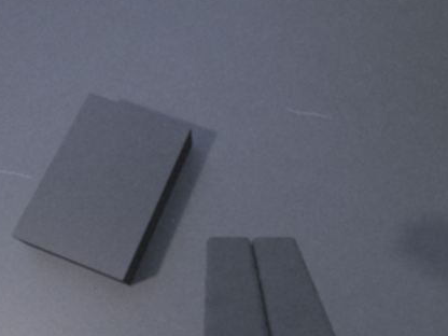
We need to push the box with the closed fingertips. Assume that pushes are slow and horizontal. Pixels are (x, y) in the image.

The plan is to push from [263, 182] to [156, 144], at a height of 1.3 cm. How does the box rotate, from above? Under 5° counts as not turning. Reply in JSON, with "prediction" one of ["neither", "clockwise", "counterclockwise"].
{"prediction": "counterclockwise"}
